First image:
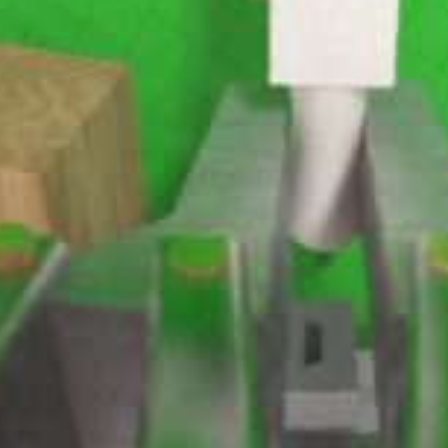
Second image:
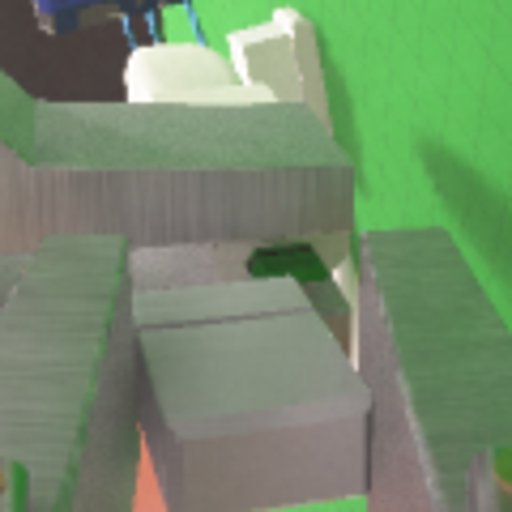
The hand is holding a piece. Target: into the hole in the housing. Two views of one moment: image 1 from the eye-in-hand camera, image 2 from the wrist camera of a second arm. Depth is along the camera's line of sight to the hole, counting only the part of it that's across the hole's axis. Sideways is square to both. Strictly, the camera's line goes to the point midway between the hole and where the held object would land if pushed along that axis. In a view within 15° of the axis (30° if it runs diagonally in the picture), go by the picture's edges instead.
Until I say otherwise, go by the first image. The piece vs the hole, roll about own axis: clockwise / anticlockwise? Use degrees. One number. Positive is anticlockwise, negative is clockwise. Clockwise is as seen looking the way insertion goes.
0
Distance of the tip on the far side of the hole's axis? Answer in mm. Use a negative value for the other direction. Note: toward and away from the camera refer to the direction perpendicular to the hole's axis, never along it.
10
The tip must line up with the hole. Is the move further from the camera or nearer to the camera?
nearer
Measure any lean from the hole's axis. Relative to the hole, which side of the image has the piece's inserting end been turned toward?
Left
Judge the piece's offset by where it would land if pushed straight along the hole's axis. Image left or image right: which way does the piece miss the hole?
Image right
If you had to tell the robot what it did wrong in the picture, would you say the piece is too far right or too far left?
I'd say it's too far right.
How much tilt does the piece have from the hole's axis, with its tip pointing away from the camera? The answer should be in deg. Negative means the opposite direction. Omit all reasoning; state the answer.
0
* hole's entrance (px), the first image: (313, 343)
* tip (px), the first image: (323, 250)
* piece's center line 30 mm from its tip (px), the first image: (331, 34)
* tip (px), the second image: (296, 277)
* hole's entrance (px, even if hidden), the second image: (211, 331)
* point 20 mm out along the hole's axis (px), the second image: (174, 250)
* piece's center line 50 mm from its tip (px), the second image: (198, 116)
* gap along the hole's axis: 7 mm
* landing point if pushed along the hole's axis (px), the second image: (315, 305)
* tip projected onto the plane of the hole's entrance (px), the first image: (324, 290)
